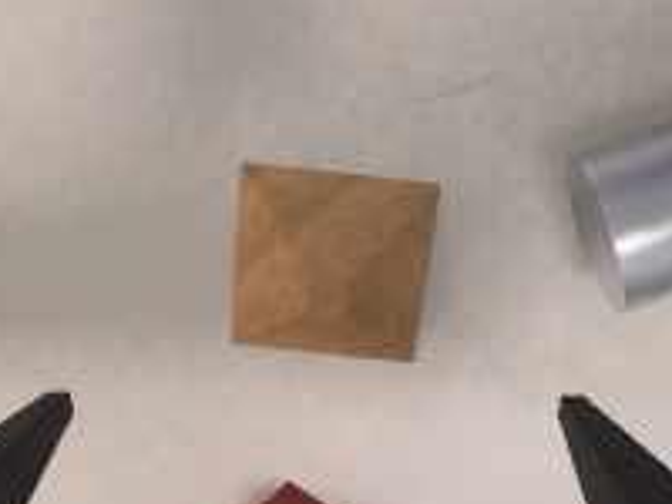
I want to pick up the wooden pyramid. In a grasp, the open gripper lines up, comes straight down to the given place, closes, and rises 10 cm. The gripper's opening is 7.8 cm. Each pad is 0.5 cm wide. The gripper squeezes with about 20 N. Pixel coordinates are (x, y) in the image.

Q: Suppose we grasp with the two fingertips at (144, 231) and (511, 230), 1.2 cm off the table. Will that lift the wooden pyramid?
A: No.
